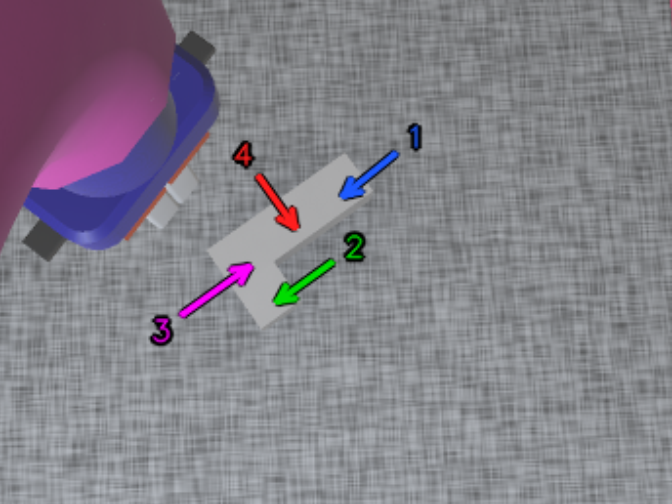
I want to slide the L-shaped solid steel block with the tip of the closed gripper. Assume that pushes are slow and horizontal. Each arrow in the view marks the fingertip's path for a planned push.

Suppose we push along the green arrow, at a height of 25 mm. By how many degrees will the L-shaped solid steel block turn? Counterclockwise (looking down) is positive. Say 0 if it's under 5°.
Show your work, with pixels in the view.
The push goes from (331, 262) to (277, 301).
In the view, it goes mostly left.
The center of mass is at (286, 240).
The push's line passes below the center of mass.
Pushing left, below the center of mass, turns it clockwise.
Answer: -20
